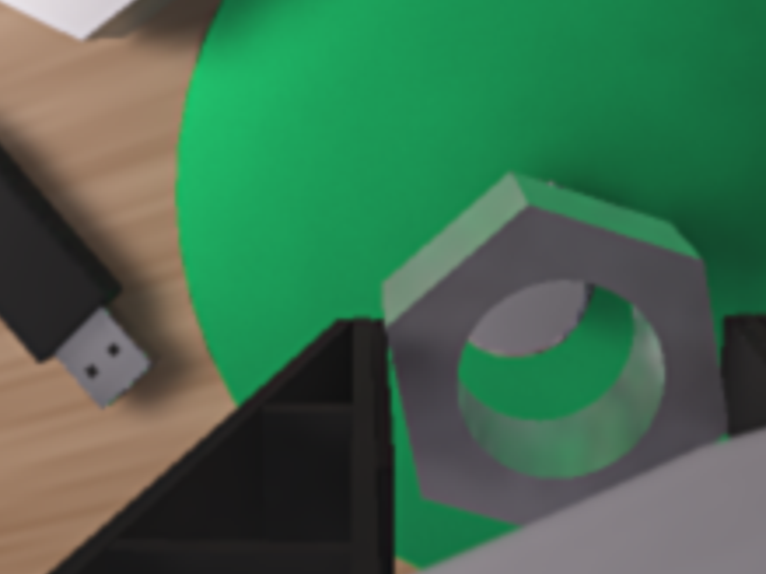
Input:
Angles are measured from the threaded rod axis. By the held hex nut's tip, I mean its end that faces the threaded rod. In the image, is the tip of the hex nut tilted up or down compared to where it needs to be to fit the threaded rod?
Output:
up

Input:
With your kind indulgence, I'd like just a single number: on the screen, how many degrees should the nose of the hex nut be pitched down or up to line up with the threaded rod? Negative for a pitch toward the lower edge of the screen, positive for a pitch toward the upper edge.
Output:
-5°

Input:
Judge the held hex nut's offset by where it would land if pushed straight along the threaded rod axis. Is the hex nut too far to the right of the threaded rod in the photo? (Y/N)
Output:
Y

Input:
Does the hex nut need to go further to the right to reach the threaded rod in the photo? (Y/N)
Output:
N

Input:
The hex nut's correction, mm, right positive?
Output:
-6 mm

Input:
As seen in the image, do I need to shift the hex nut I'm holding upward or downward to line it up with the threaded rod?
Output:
upward

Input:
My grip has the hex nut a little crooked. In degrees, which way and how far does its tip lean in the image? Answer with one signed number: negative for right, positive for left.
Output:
13°
